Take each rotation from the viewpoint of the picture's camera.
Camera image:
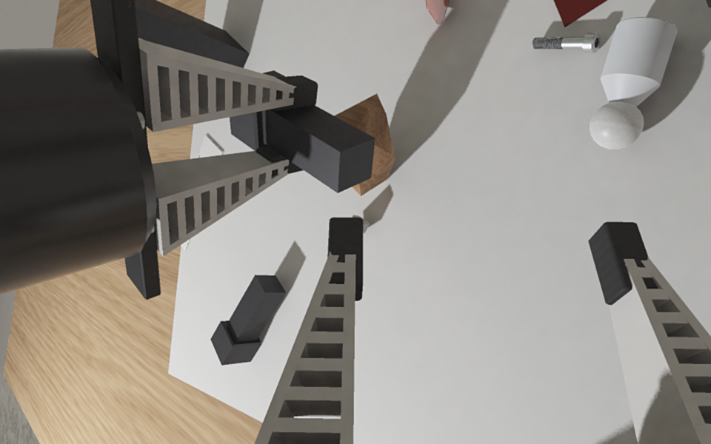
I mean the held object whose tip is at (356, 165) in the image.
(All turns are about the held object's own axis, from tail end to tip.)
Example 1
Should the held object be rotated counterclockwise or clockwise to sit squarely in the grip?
Clockwise
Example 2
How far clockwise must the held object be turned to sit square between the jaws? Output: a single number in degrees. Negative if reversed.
+8
